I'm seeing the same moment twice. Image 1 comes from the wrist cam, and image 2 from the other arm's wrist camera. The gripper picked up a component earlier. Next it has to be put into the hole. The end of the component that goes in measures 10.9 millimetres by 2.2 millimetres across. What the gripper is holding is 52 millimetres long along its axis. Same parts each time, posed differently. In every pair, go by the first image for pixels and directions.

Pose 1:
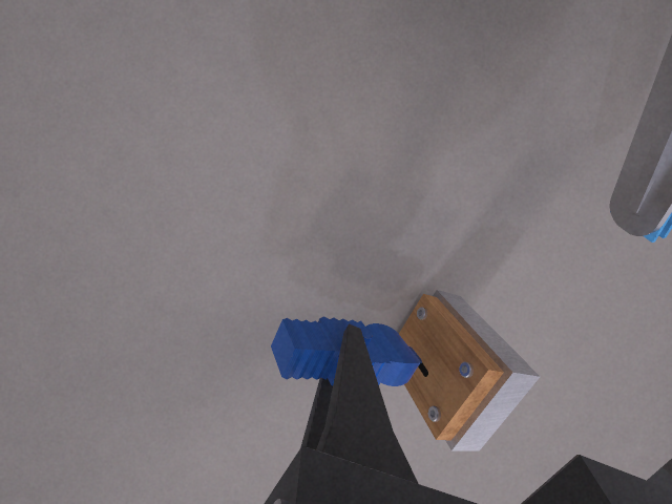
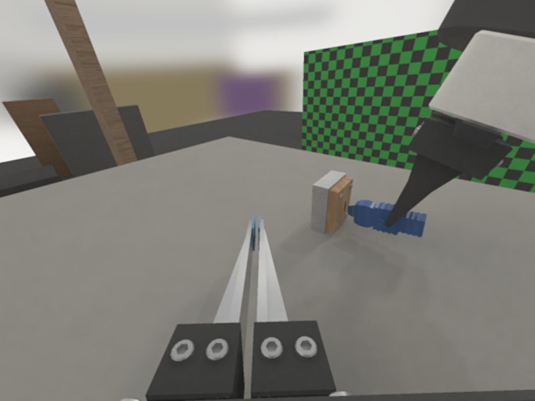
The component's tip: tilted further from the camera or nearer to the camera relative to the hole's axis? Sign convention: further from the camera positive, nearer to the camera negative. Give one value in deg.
4
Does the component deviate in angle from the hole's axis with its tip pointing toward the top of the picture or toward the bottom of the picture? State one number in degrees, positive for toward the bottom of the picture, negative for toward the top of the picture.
-4

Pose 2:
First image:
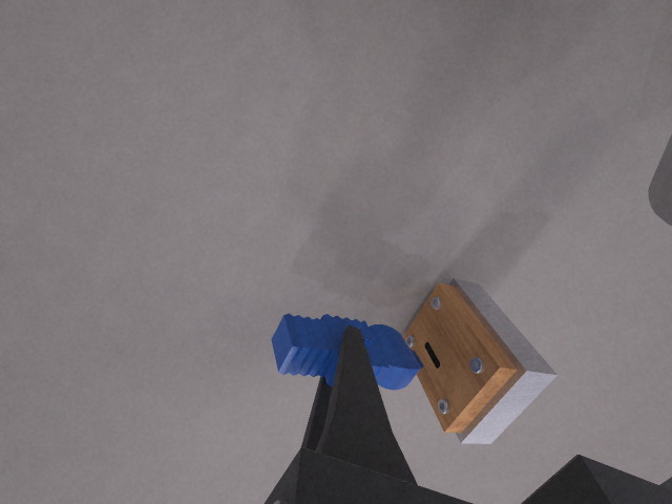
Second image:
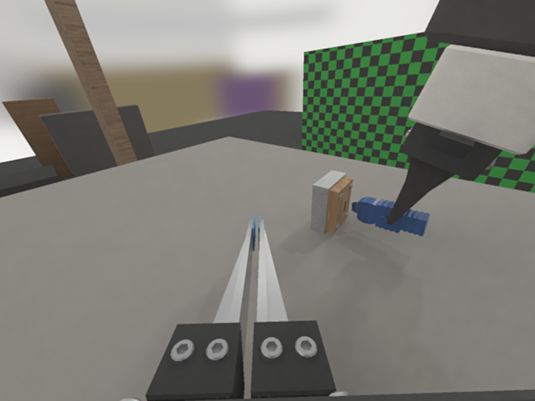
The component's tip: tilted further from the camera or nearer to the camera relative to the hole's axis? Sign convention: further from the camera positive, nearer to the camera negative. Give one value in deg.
6
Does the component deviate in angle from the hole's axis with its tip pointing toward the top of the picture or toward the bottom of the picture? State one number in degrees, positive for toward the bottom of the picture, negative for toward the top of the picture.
0

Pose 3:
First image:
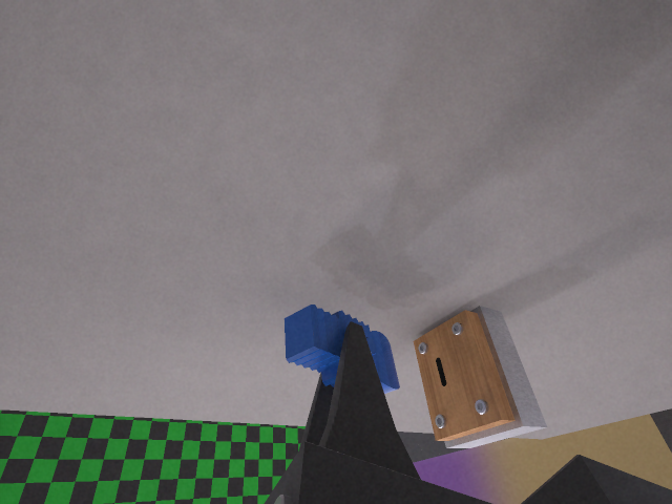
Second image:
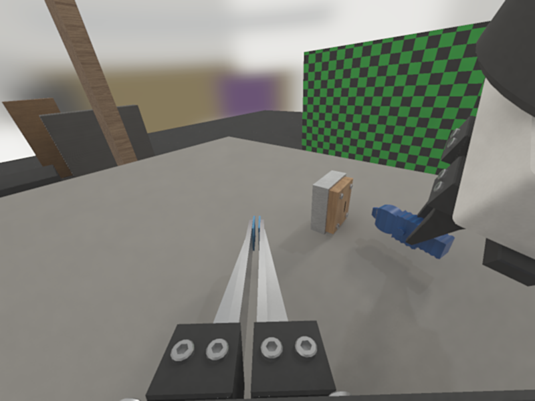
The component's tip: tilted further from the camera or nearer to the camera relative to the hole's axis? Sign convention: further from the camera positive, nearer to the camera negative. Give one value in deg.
19
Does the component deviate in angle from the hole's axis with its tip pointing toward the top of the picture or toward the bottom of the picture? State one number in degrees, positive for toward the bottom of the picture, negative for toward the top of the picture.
8

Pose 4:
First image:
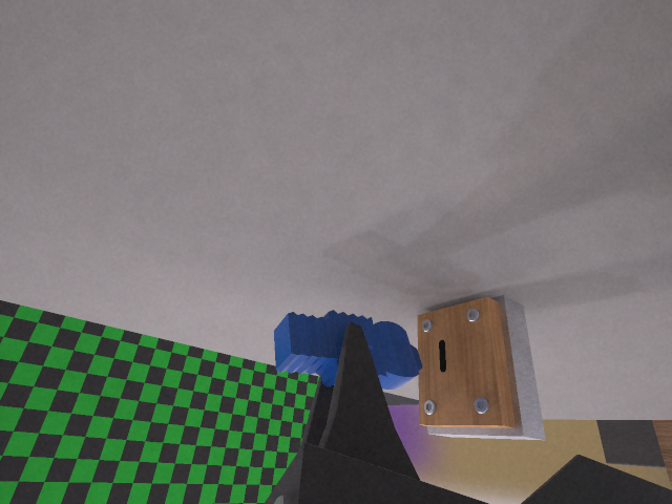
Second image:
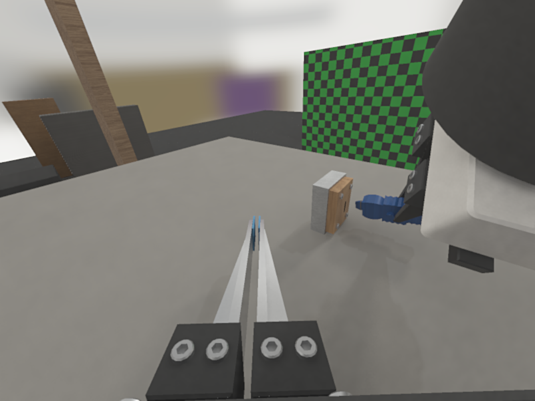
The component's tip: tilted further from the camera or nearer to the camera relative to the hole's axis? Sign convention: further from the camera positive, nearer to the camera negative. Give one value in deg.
-4
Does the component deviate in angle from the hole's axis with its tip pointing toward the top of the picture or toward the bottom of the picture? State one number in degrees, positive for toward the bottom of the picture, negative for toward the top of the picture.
-7

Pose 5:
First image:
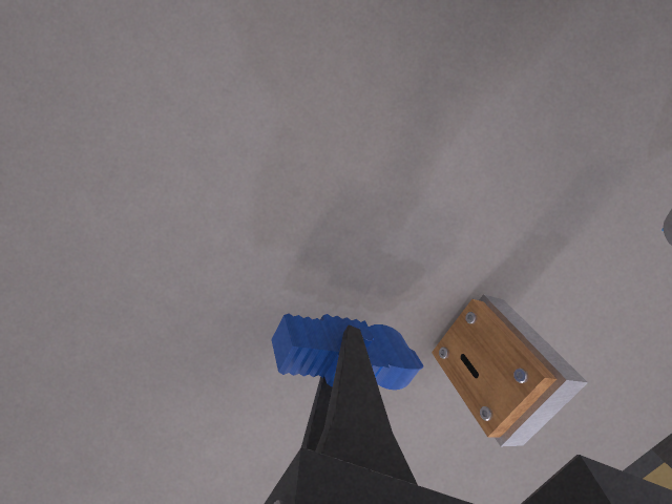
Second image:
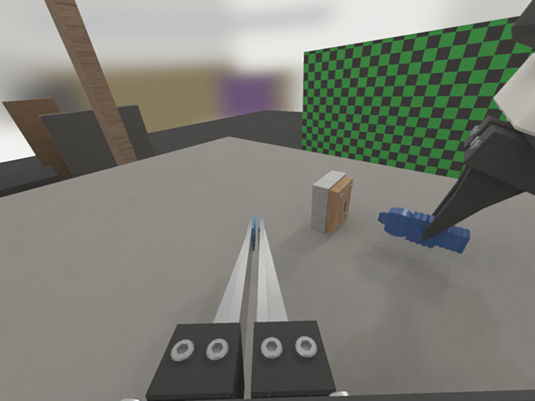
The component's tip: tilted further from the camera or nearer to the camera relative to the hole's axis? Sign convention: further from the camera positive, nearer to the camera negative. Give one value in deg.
0
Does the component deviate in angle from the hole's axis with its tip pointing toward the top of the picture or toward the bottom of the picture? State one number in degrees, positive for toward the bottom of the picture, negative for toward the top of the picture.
0

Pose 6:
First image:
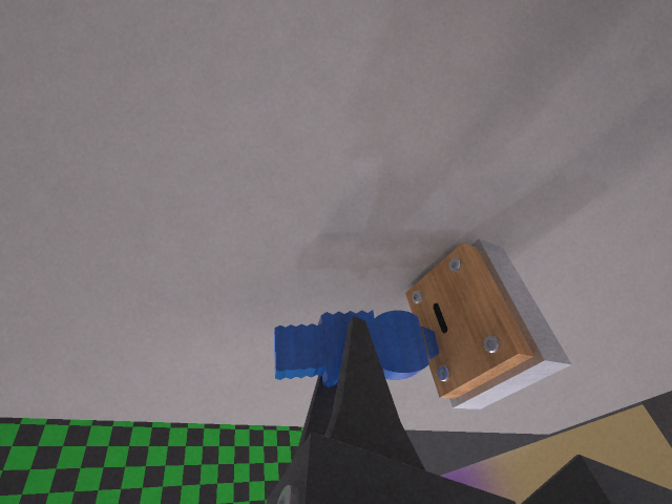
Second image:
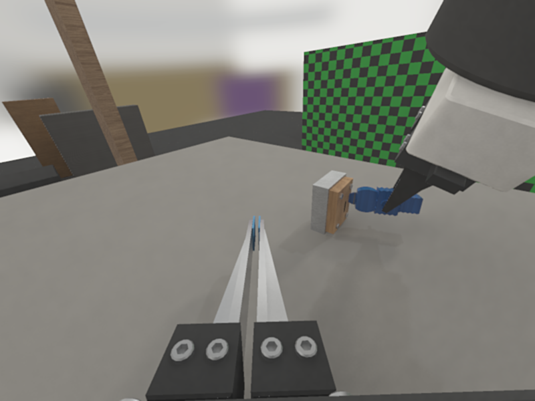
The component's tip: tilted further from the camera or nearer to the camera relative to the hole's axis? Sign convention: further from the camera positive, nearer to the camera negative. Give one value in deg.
-19
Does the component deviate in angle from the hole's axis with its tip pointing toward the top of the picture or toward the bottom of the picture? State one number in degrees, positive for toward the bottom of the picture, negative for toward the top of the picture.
-13
